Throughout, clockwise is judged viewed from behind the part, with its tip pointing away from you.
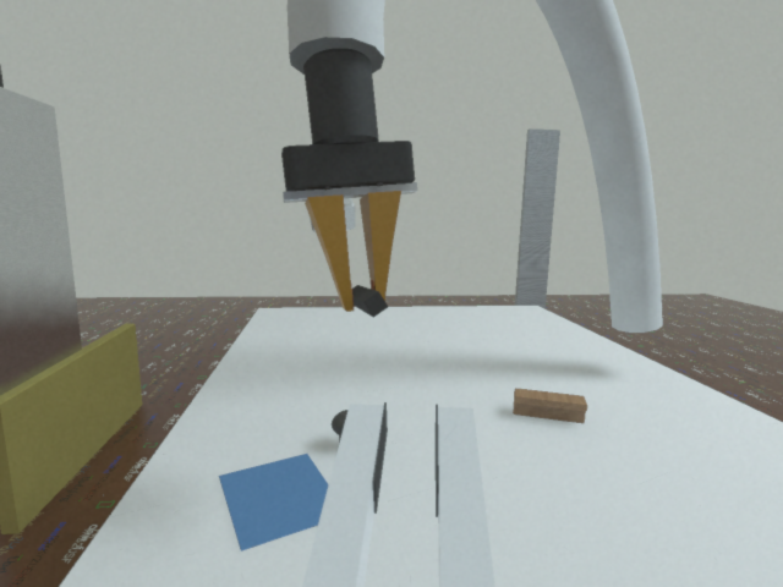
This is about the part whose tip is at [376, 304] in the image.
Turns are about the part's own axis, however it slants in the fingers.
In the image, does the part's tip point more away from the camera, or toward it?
Toward
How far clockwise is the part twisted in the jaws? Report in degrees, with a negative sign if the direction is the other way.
27
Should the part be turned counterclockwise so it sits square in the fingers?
Yes
